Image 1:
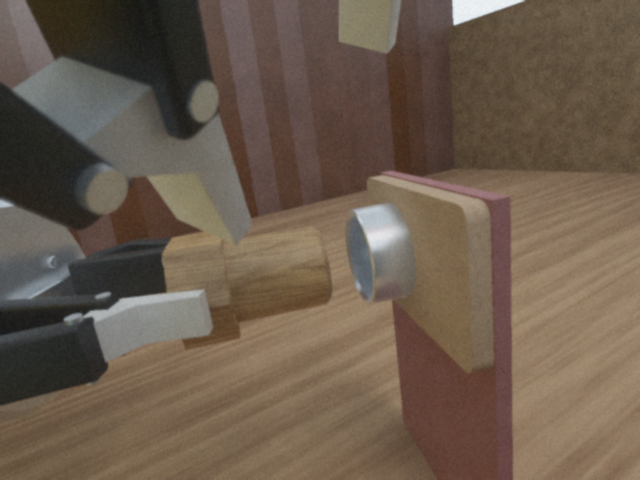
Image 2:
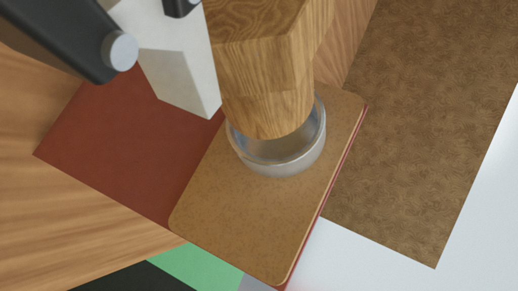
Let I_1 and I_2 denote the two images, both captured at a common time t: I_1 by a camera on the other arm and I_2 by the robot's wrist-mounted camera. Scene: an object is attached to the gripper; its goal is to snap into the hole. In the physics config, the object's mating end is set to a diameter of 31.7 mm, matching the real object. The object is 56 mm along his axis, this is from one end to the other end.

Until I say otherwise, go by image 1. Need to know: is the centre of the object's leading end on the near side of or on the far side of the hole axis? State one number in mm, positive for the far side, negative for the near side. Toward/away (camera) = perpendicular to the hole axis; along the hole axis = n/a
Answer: 0.0
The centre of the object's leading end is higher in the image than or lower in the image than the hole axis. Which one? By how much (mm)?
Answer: 0.0 mm
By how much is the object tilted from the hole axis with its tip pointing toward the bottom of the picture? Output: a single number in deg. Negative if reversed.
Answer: 0
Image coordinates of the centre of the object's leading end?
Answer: [323, 264]
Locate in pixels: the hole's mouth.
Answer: [357, 257]
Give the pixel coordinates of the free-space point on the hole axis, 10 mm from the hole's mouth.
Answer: [334, 262]
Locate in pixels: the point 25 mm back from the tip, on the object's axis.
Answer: [260, 276]
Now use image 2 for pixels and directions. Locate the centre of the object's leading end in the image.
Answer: [268, 99]
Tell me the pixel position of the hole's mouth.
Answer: [274, 117]
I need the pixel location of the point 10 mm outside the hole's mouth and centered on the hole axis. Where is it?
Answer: [270, 105]
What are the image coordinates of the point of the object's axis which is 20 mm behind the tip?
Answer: [259, 68]
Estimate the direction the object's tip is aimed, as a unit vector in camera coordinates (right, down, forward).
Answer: [0.17, 0.36, 0.92]
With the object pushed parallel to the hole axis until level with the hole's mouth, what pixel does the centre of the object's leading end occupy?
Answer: [274, 117]
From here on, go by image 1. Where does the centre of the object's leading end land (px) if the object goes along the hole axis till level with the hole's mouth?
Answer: [357, 257]
